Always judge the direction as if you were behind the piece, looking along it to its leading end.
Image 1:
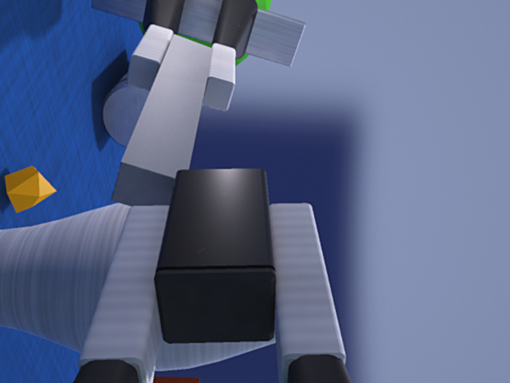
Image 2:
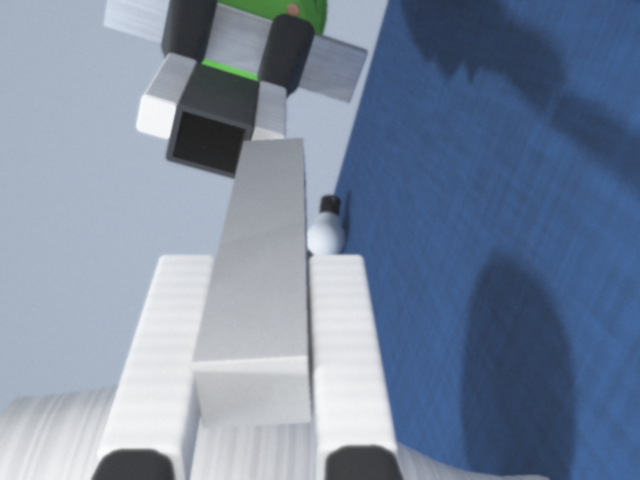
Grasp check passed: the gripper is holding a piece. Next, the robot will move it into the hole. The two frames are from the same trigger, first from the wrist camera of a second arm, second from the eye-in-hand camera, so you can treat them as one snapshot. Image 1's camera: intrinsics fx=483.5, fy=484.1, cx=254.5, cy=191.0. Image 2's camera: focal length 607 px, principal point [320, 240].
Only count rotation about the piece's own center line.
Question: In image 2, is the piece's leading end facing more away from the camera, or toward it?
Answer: Away
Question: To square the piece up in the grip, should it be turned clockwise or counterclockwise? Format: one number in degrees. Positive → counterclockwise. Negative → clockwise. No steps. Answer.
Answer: -4
